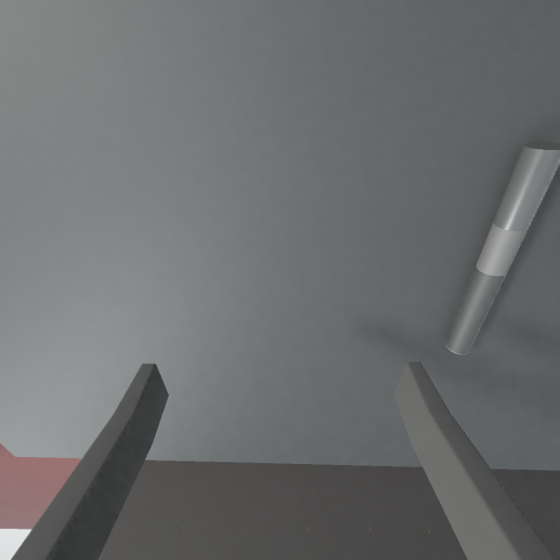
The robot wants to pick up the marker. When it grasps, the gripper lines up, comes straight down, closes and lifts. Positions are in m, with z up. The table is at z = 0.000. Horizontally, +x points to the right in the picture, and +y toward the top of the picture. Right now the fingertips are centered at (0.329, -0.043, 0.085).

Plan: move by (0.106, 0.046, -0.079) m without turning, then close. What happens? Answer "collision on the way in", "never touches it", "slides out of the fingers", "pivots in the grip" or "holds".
holds

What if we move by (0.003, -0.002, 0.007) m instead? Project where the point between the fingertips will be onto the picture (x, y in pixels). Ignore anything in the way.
(289, 399)

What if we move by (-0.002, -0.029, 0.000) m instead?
(276, 417)

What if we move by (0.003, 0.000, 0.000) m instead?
(288, 380)

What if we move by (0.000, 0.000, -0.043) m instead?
(280, 307)

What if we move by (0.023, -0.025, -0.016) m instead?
(327, 383)

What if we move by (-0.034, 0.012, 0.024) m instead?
(171, 423)

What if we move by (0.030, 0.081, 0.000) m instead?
(412, 170)

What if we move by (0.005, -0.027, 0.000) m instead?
(292, 416)
